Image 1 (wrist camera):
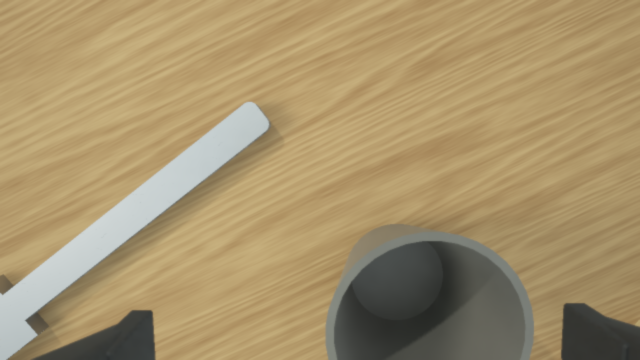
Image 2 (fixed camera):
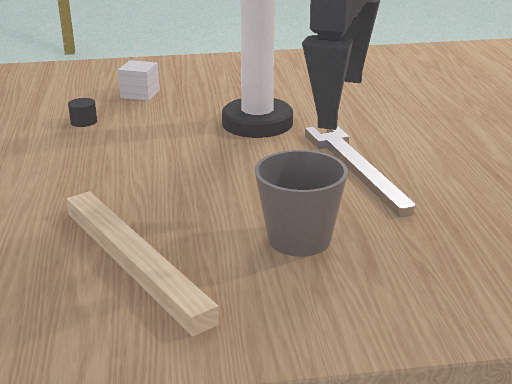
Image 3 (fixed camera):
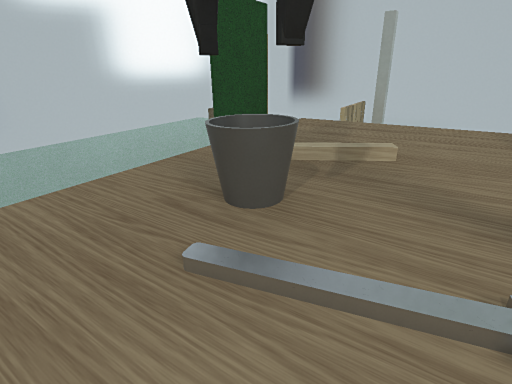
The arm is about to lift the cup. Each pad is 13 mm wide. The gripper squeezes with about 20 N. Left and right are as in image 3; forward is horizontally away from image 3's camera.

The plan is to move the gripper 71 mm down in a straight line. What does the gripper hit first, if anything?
The cup
